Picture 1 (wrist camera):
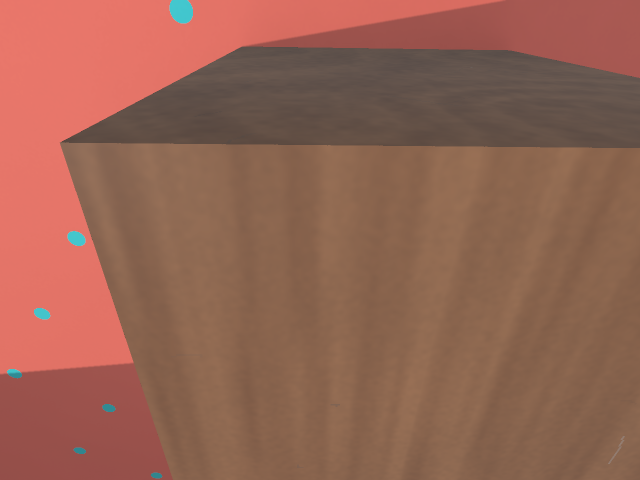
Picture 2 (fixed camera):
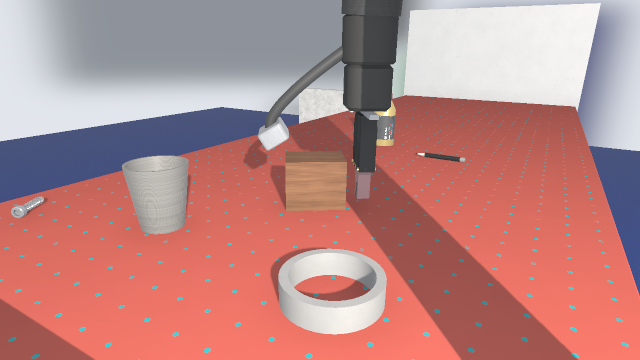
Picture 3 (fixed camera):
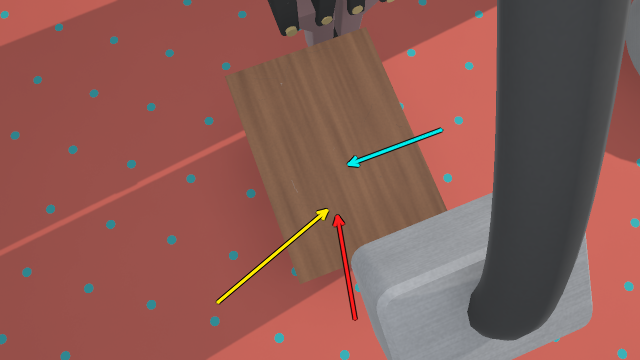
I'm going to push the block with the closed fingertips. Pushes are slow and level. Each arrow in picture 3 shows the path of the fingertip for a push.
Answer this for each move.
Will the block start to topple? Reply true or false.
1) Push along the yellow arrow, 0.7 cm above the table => false
